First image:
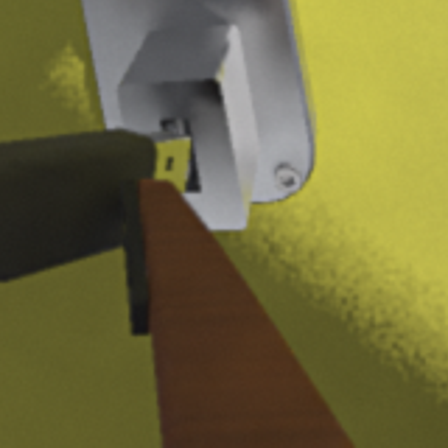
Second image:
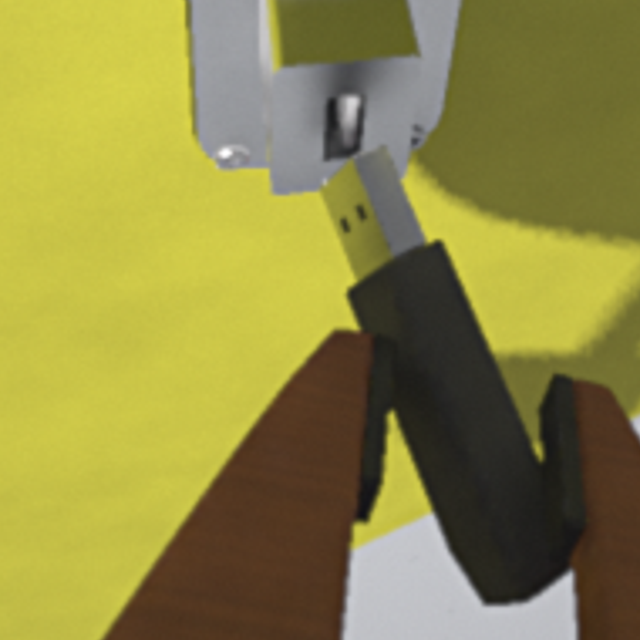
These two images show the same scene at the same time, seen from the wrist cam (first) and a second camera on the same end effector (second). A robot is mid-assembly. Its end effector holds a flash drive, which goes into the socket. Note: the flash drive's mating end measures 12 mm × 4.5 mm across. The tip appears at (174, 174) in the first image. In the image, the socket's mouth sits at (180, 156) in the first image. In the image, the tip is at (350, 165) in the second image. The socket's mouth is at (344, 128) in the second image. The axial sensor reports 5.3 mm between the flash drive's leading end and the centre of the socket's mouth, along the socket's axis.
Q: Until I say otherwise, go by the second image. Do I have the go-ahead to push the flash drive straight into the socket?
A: No. Swing the flash drive's tail end 14° to the left and 26° nearer to the camera, pivoting on its tip. Turn it 12° anticlockwise, as seen from its tail end. Then push it straight in.
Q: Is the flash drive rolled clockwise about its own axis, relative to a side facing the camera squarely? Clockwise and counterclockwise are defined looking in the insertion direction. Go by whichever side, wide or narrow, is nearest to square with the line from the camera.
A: yes
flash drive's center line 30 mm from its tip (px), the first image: (51, 199)
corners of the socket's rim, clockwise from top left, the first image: (159, 119), (188, 118), (202, 192), (173, 193)
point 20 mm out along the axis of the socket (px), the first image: (154, 230)
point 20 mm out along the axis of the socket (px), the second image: (367, 281)
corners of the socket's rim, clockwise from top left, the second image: (326, 98), (367, 94), (360, 157), (322, 161)
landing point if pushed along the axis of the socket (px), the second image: (344, 128)
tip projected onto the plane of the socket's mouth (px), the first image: (180, 156)
